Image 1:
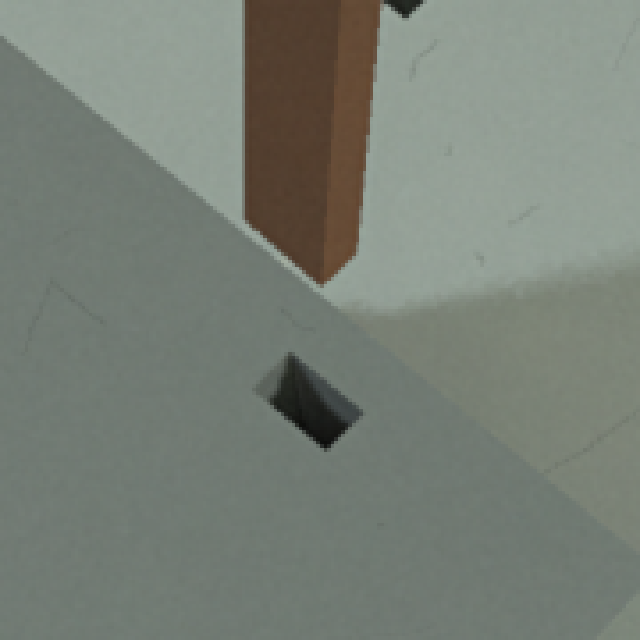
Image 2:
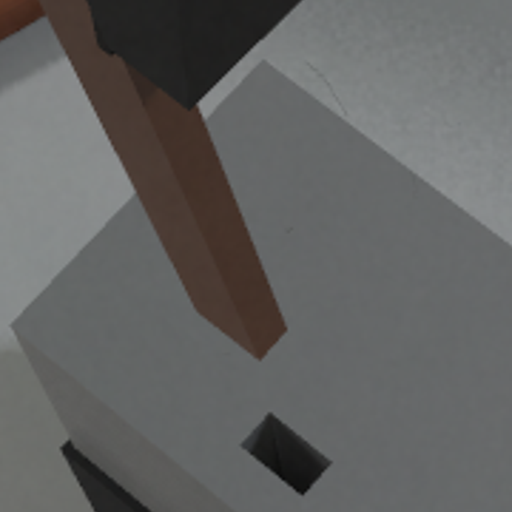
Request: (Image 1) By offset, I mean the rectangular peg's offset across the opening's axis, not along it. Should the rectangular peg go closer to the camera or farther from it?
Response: Farther
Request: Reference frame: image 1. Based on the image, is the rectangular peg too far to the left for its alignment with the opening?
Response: No
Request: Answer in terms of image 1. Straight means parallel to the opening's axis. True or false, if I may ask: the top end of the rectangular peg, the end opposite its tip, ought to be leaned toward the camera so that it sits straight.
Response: False
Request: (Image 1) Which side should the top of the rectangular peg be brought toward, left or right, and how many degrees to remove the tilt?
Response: Left, 5°
